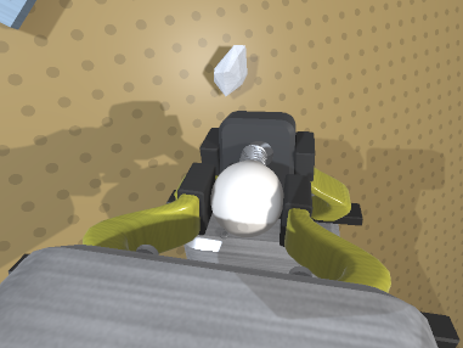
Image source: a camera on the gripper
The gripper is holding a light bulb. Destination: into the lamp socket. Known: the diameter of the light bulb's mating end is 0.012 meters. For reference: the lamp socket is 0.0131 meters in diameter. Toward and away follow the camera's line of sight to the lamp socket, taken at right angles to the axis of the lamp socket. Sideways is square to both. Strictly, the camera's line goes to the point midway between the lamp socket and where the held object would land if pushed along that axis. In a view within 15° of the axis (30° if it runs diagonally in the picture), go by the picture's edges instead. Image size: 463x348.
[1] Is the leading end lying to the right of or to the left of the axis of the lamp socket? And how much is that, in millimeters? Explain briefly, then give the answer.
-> Leading end at (254, 154), lamp socket at (259, 154)
Gap along the axis ≈ 1.4 mm
Pushed straight in, it lands at (254, 153)
Its miss has a component of 4.8 px to the left
Scale that way ≈ 2.14 px/mm
Offset = 4.8 / 2.14 = 2.2 mm
So: 2.2 mm left

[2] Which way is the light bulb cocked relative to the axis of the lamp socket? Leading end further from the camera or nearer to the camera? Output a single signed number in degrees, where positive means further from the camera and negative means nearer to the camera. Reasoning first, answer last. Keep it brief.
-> If it were straight, the light bulb would be seen about 25° from end-on
It's seen about 36° from end-on
Its tail end leans 36 - 25 = 11° further from the camera, so its leading end points nearer to the camera
So: -11

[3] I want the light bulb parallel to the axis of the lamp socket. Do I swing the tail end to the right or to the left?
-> left

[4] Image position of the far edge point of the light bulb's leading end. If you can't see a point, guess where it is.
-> (250, 163)

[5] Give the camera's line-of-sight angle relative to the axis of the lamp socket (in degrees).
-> 24

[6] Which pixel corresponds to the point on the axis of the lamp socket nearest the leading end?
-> (259, 155)

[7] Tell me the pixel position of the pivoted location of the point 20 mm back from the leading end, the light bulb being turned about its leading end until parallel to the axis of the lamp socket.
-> (245, 174)
